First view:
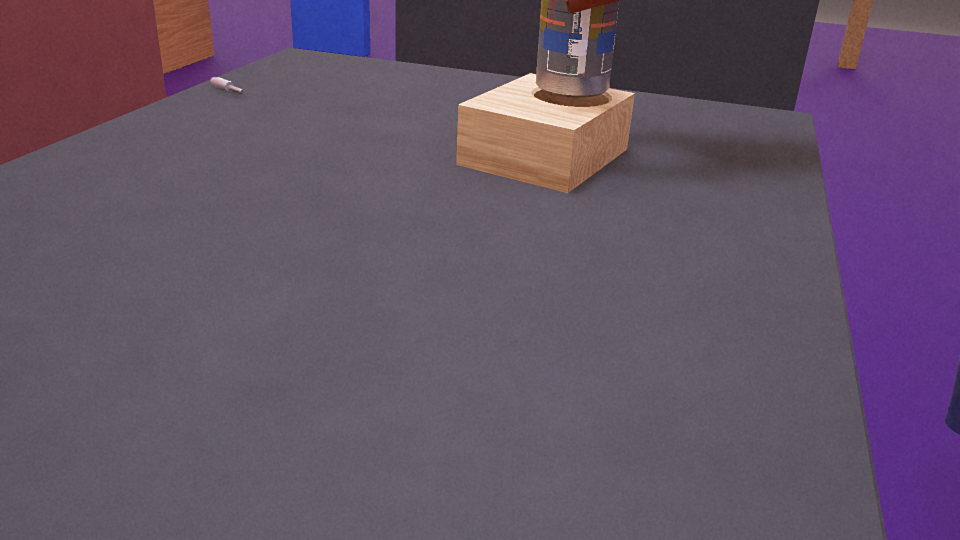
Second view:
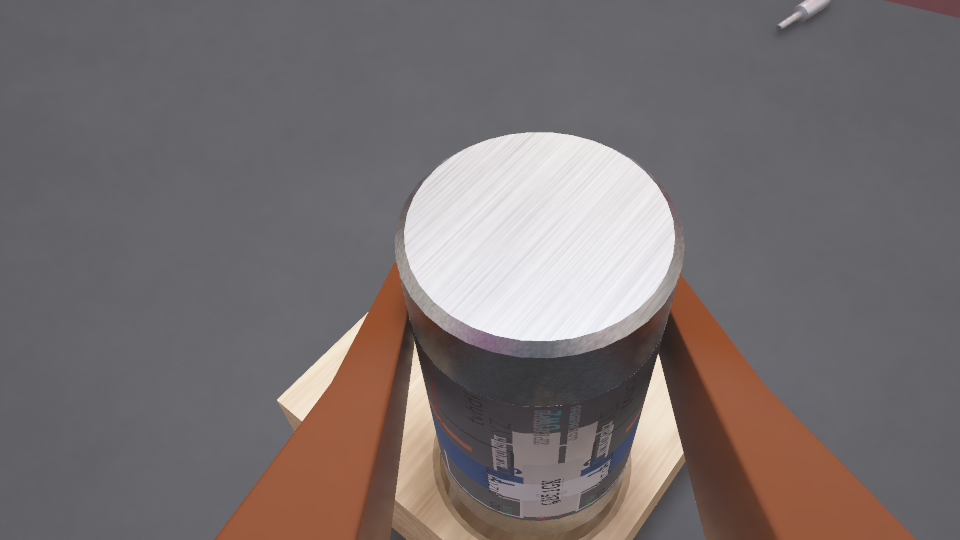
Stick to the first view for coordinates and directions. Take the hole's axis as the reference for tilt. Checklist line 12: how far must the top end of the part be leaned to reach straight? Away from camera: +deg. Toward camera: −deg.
2°
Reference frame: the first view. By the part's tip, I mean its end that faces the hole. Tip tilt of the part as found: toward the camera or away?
As found, the tip is tilted 2° away from the camera.
